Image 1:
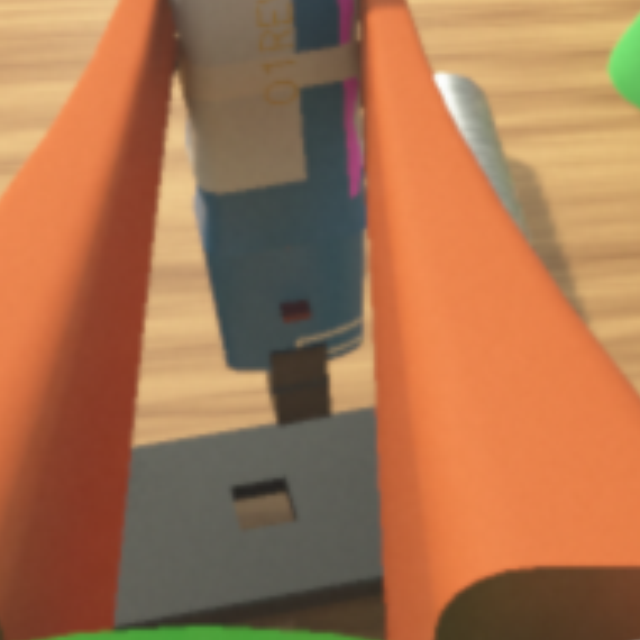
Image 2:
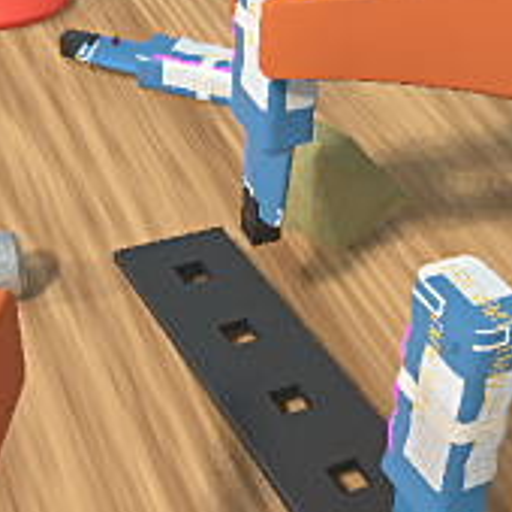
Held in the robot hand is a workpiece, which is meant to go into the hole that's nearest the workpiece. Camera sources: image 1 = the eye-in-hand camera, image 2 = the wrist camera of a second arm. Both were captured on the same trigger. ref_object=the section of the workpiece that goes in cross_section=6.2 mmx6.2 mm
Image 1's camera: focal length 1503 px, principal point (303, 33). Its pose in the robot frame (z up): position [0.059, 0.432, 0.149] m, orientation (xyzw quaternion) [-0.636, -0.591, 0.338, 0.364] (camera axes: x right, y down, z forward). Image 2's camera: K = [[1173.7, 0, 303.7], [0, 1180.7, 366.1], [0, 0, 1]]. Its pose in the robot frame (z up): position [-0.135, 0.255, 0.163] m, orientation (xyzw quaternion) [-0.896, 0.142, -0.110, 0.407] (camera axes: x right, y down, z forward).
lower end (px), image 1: (299, 403)
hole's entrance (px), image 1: (263, 503)
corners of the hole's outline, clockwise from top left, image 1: (229, 486), (285, 476), (298, 520), (240, 531)
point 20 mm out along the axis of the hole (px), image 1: (261, 380)
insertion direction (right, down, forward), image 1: [0.00, 0.86, 0.51]
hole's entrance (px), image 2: (239, 331)
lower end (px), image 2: (260, 235)
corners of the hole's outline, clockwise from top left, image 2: (216, 326), (246, 318), (261, 337), (231, 345)
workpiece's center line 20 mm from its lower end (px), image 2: (267, 151)
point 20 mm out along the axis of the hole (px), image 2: (243, 253)
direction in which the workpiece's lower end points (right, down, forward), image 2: [-0.10, 0.72, 0.69]
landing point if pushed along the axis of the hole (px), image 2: (254, 316)
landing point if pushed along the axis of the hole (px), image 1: (299, 532)

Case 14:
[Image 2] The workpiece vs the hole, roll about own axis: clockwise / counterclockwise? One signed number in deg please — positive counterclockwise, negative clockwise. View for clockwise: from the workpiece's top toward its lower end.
-2

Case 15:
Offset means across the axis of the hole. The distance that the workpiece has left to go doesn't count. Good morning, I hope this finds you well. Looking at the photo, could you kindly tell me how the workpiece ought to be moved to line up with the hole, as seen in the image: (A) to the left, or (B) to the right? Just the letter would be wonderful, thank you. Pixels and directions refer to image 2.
A

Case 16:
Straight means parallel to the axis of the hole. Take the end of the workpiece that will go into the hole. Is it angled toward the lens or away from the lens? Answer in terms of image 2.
Away from the lens

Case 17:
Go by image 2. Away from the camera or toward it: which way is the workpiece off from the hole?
away

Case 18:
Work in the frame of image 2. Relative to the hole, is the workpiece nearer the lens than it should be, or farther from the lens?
Farther

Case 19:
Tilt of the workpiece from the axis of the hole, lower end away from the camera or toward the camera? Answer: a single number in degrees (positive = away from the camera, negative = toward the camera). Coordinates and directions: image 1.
0

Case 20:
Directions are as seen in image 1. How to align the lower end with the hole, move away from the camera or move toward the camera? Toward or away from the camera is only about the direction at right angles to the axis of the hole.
away
